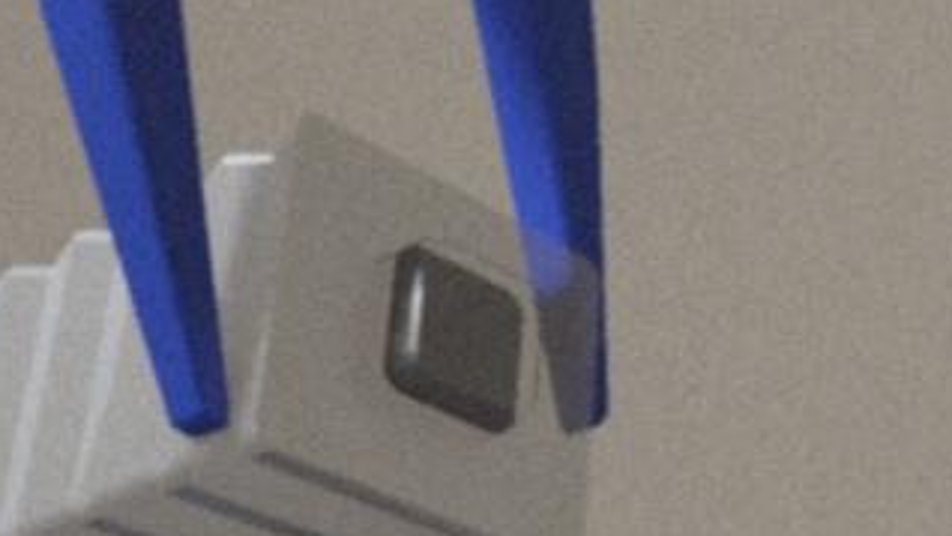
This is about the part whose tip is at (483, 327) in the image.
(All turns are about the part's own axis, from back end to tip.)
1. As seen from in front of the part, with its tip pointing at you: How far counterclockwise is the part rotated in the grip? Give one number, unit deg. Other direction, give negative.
-20
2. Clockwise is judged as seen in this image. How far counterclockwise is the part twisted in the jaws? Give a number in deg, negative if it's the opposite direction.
-20
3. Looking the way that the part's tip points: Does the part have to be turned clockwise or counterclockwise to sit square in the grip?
clockwise
